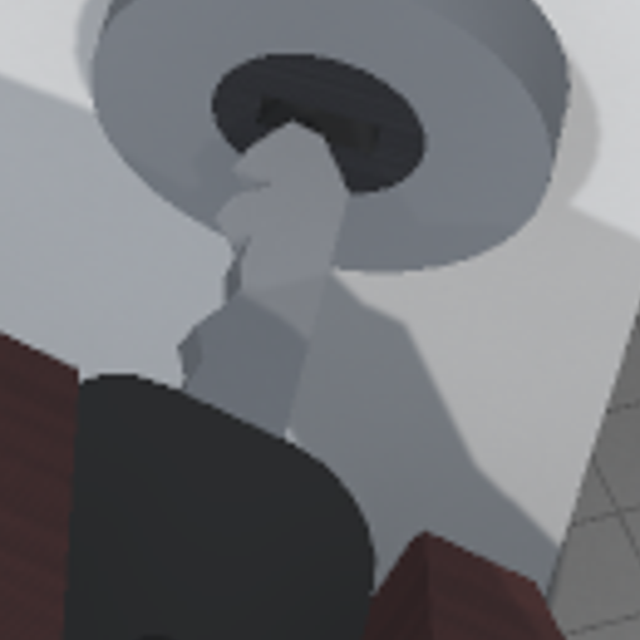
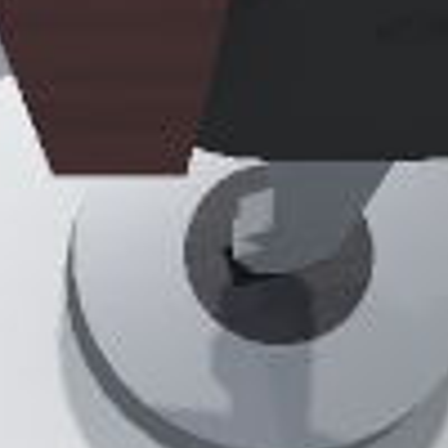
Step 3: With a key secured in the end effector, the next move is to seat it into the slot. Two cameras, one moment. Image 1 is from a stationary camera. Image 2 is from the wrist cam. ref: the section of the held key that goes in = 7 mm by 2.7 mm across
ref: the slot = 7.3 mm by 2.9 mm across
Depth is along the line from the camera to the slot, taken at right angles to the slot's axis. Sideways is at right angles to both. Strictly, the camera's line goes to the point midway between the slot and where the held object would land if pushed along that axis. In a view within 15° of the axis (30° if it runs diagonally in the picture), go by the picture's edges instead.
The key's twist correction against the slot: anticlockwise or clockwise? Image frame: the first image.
The twist correction is anticlockwise.
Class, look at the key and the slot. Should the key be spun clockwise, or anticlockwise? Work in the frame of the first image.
anticlockwise
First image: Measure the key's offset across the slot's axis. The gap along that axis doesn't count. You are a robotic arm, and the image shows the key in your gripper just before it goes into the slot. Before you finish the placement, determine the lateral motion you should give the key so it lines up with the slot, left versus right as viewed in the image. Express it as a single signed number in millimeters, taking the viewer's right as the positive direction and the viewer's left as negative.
+1.0 mm
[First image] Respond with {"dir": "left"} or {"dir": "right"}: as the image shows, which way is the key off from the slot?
{"dir": "left"}
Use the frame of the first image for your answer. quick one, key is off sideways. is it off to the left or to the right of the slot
to the left
